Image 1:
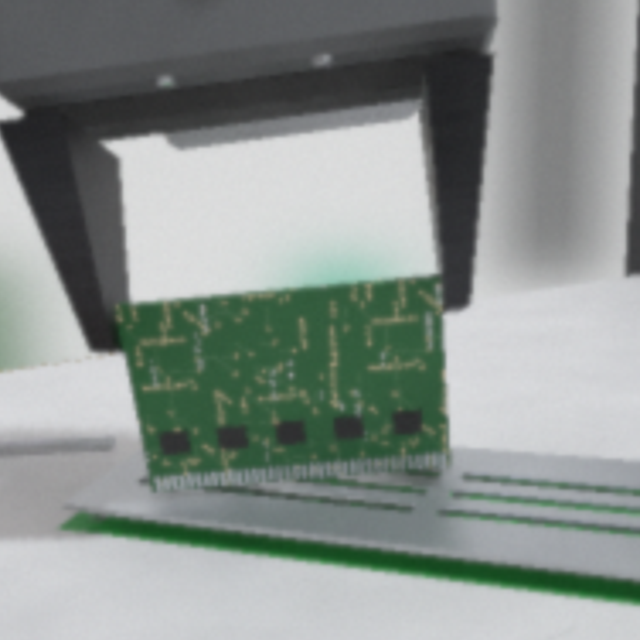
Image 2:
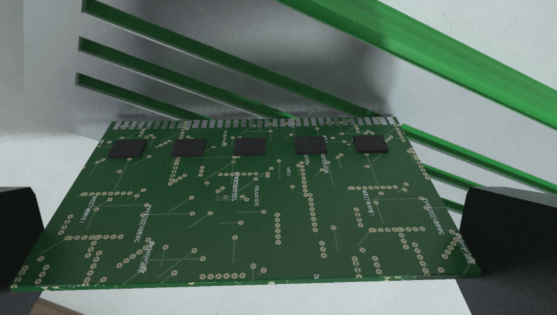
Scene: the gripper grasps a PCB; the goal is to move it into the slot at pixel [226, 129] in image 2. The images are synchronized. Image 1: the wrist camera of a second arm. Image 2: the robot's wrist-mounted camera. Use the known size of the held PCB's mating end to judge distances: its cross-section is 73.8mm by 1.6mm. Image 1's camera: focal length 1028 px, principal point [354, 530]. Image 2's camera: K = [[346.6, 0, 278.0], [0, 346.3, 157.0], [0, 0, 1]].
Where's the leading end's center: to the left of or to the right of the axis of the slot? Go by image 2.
right
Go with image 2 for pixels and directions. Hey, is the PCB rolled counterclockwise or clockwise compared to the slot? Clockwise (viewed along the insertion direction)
counterclockwise
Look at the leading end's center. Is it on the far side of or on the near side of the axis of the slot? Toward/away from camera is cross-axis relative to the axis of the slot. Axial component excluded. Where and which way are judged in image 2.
near side
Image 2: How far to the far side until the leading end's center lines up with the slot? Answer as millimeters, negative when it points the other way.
5
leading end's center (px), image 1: [300, 478]
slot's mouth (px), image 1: [267, 492]
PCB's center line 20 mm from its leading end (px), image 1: [291, 402]
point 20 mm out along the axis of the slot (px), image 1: [256, 415]
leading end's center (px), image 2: [255, 121]
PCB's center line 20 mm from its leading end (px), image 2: [253, 171]
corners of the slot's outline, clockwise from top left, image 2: [77, 73], [349, 166], [343, 174], [76, 85]
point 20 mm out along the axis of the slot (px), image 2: [217, 179]
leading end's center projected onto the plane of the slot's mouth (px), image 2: [255, 118]
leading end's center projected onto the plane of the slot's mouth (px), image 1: [301, 483]
